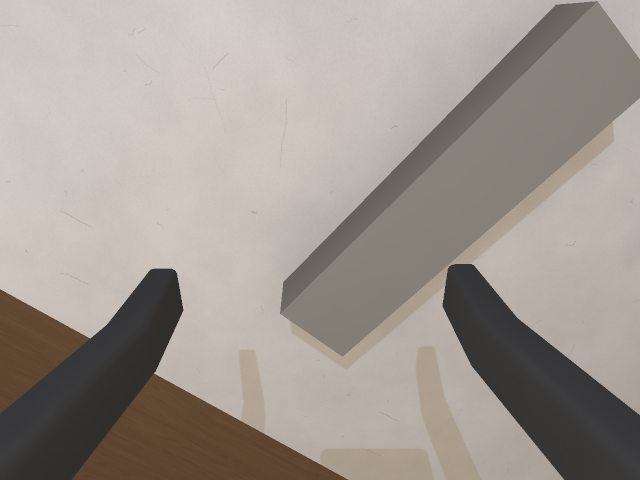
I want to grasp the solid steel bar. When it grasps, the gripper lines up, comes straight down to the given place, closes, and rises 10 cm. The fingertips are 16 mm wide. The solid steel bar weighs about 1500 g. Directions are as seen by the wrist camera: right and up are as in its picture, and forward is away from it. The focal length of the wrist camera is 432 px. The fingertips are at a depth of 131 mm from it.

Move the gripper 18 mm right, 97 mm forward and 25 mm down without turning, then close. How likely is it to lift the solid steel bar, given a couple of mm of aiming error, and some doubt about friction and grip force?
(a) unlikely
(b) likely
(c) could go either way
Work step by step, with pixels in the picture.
Open fingertips: (274, 318) and (426, 315)
Their height above the table: 8 mm
Way in: clear.
The fingers overlap it by 20 mm from their tips.
They meet a corner or a slope.
That's too steep for friction to hold.
Answer: a

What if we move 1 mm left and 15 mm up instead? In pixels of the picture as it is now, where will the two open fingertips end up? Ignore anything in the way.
(178, 243) and (443, 239)

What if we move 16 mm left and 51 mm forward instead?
(182, 277) and (373, 274)

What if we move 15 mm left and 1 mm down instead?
(129, 294) and (394, 290)
